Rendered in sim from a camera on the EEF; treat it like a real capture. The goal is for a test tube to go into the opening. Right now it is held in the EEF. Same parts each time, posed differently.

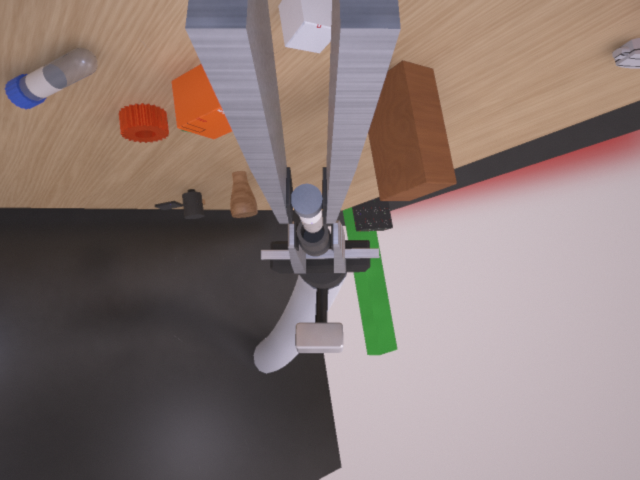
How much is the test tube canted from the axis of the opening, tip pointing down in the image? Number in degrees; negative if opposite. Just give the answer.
0
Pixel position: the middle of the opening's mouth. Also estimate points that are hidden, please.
(312, 231)
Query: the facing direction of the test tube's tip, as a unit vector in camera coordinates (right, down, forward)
[0.02, 0.14, 0.99]

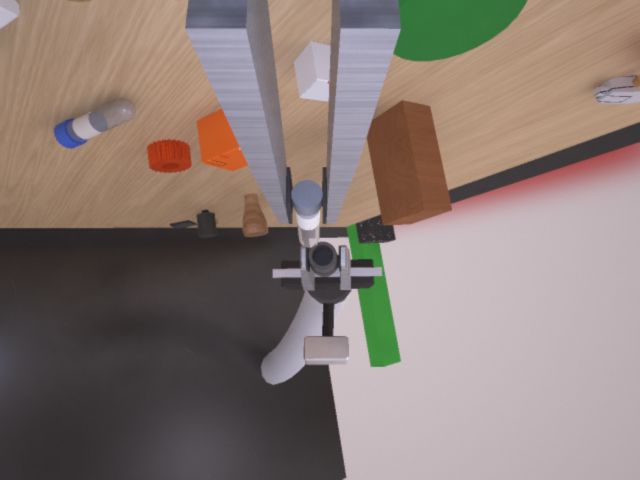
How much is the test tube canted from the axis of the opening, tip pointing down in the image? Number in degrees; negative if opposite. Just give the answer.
+10
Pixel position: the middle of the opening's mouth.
(322, 255)
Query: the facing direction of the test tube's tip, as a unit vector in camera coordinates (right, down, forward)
[-0.02, 0.33, 0.94]

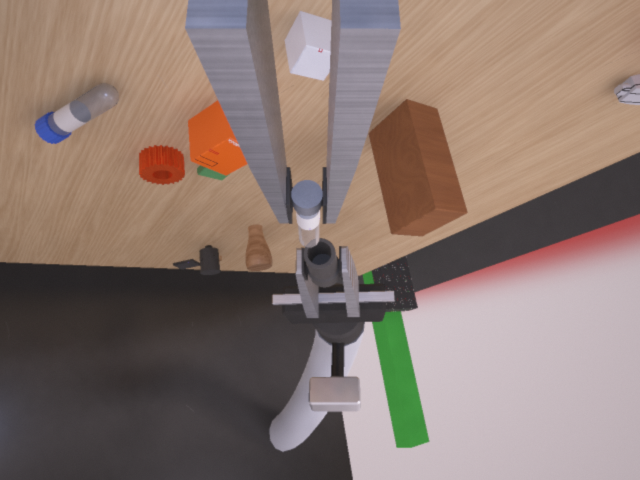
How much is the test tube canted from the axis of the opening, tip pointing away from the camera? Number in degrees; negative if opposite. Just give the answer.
+2
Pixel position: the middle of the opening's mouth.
(319, 253)
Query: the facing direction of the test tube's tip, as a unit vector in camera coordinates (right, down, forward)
[-0.02, 0.33, 0.94]

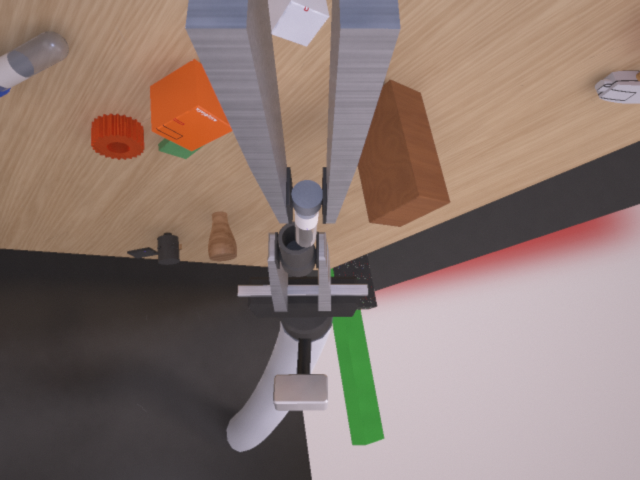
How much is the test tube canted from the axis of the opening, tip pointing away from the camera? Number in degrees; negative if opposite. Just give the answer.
0
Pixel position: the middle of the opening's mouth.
(295, 237)
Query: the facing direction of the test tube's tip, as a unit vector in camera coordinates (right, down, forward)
[-0.05, 0.33, 0.94]

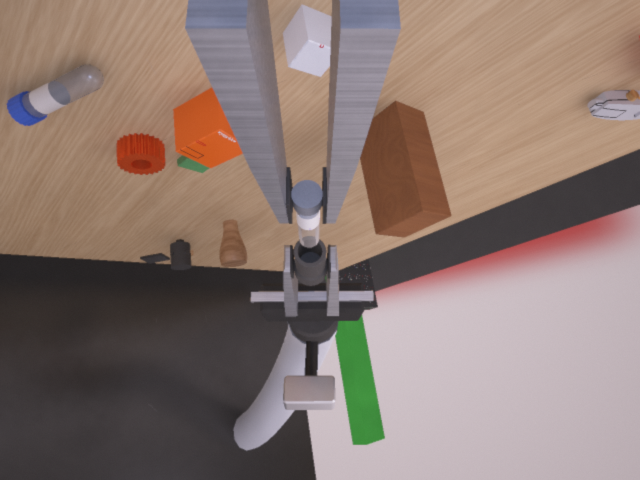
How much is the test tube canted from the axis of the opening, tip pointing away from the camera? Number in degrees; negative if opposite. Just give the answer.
0
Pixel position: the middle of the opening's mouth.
(309, 251)
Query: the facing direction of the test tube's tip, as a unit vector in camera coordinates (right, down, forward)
[-0.02, 0.33, 0.94]

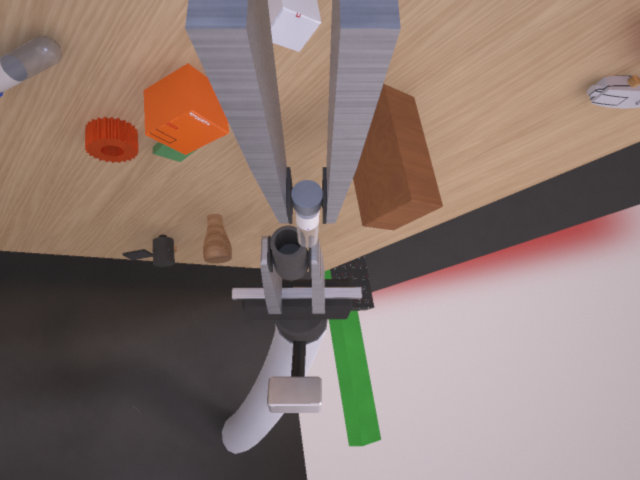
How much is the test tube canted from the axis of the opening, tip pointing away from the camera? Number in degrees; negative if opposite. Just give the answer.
0
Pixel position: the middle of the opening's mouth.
(287, 241)
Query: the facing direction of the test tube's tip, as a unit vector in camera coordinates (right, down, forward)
[-0.03, 0.33, 0.94]

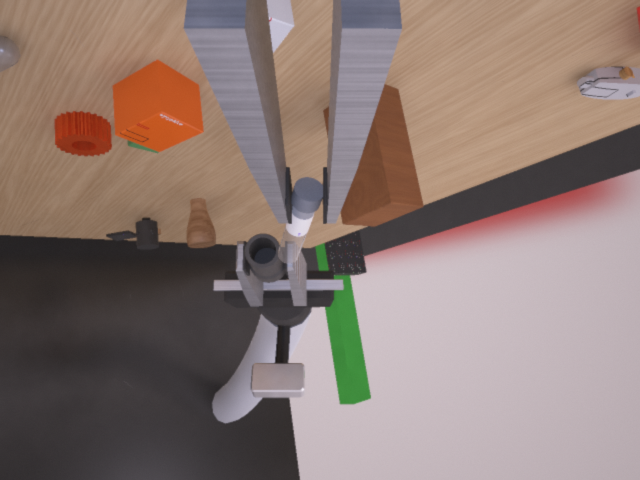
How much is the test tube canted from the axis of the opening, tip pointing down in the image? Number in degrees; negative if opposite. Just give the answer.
+18
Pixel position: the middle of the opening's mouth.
(262, 250)
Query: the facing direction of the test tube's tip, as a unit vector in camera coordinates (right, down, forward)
[-0.23, 0.53, 0.82]

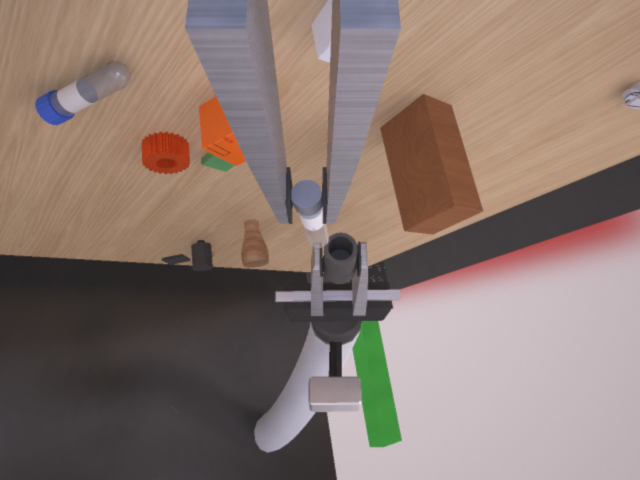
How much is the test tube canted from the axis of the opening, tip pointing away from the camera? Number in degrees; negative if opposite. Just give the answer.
0
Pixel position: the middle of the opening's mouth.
(340, 248)
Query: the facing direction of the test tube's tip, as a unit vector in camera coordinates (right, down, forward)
[0.08, 0.34, 0.94]
